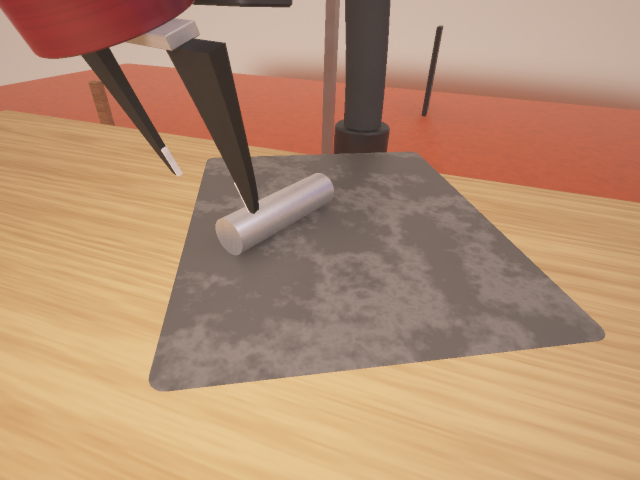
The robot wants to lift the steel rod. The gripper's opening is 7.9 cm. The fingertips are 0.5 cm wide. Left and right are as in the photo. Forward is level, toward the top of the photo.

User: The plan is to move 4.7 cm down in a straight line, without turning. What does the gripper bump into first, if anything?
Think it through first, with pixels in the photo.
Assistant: Path of the gripper's tip: [212, 191] to [221, 246]
Height above the table: 7.7 cm to 3.0 cm
Nothing is in the way.
Answer: Nothing
